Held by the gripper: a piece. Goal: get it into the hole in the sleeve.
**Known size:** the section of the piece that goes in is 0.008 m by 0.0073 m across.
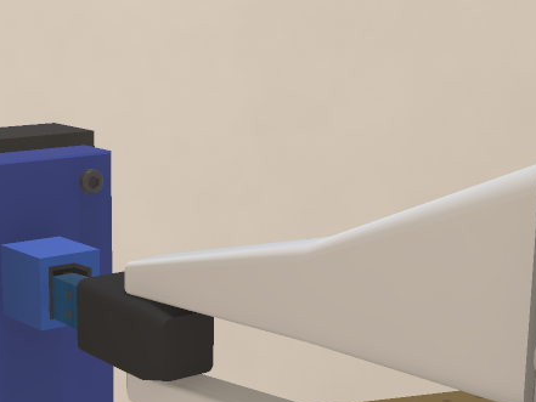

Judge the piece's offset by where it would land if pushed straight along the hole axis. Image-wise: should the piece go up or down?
Up
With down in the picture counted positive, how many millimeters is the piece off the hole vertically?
0.9 mm
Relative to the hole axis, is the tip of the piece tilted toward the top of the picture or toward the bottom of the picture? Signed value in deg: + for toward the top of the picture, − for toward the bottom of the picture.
1
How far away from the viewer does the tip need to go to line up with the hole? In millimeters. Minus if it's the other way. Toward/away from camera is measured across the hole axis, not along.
2.4
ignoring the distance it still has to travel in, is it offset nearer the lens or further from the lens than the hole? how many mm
nearer the lens, 2.4 mm
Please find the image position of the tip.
(69, 294)
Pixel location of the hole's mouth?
(70, 289)
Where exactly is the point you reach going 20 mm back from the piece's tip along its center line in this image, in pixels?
(130, 320)
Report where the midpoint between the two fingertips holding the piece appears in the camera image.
(139, 326)
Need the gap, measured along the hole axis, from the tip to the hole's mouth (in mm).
3.7 mm
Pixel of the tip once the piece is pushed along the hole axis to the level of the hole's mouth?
(59, 290)
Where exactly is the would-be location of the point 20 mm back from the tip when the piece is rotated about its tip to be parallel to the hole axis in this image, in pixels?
(132, 318)
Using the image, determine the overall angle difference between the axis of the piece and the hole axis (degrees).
2°
